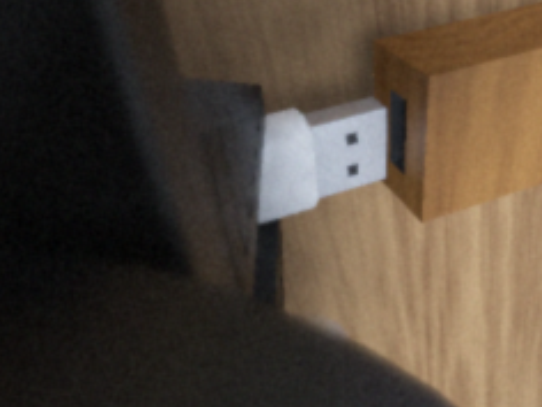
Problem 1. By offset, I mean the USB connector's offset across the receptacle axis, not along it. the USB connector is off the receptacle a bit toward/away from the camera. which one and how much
away, 2.1 mm
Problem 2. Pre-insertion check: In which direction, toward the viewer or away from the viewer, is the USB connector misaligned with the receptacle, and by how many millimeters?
Away from the viewer, 2.1 mm
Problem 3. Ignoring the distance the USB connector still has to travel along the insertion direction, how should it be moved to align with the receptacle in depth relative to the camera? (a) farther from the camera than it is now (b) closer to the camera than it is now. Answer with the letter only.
b
